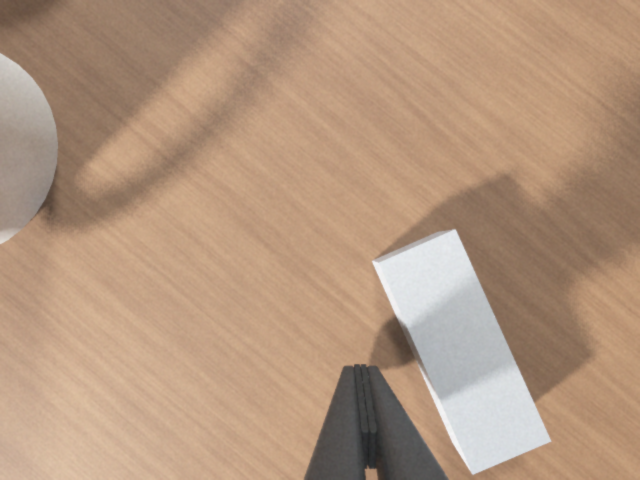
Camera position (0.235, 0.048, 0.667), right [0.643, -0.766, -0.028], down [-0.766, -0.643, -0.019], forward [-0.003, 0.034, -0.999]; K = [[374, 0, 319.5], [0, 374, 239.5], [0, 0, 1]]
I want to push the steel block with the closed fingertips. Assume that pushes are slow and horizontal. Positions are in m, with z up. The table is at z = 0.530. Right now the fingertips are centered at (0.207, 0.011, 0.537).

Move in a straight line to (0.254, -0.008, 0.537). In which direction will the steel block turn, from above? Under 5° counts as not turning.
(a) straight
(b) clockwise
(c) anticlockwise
b

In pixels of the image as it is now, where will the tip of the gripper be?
(493, 310)

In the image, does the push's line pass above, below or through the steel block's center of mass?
Above it
